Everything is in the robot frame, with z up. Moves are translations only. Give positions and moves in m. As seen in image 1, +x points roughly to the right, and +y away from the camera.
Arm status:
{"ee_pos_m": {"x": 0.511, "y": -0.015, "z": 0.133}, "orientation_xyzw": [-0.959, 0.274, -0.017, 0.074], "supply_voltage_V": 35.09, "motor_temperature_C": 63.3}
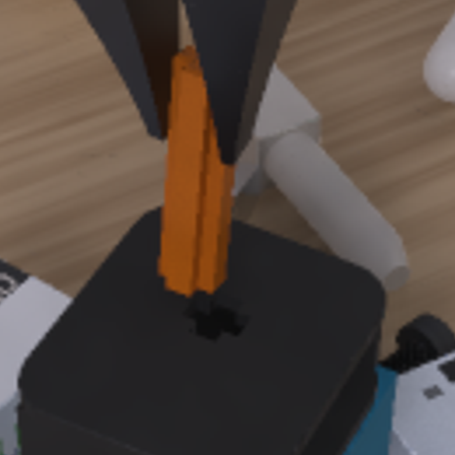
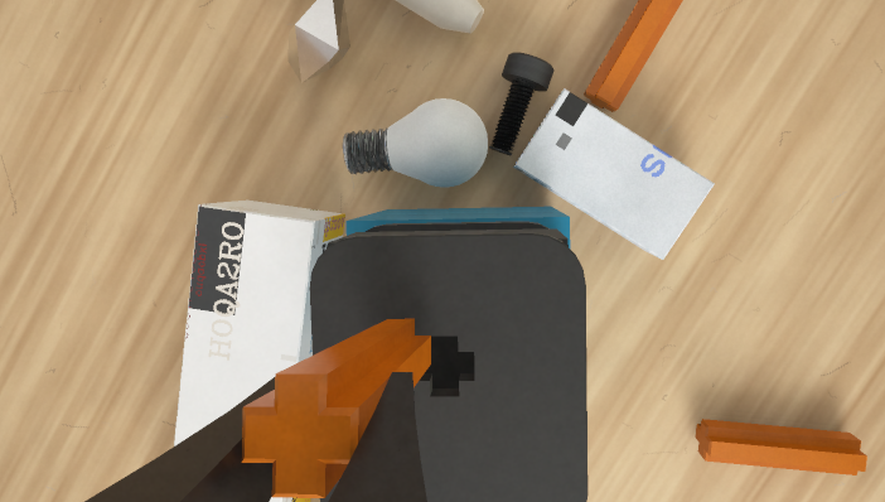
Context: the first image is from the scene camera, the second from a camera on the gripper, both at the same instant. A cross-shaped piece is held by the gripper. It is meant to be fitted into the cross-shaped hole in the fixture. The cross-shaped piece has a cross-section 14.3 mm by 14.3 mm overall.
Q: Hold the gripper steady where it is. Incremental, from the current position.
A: {"x": 0.000, "y": 0.000, "z": 0.000}
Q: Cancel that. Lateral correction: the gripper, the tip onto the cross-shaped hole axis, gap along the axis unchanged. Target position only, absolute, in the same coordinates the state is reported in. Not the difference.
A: {"x": 0.516, "y": -0.025, "z": 0.133}
